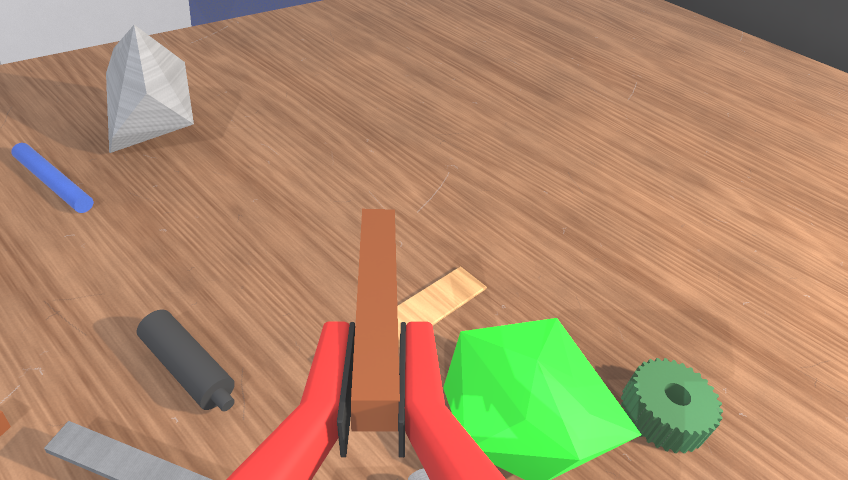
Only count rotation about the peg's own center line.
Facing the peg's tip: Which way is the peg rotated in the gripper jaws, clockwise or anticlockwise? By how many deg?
Anticlockwise, 3 degrees
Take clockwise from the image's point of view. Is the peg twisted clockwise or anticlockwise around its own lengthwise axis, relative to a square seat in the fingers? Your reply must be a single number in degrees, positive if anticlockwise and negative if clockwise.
-3
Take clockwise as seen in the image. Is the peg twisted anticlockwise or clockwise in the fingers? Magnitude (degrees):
Clockwise, 3 degrees
